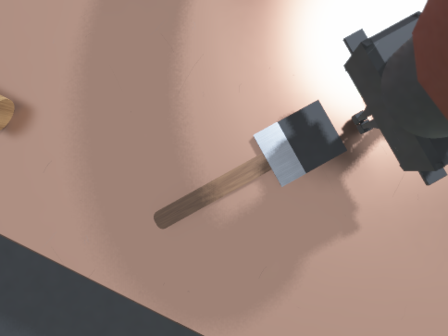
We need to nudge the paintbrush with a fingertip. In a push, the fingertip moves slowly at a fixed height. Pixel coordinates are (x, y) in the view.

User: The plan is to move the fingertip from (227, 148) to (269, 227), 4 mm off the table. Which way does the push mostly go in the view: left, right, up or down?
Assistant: down

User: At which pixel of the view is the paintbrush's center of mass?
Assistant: (266, 161)

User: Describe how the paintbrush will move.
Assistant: It slides, and turns counterclockwise by about 45° (seen from above).
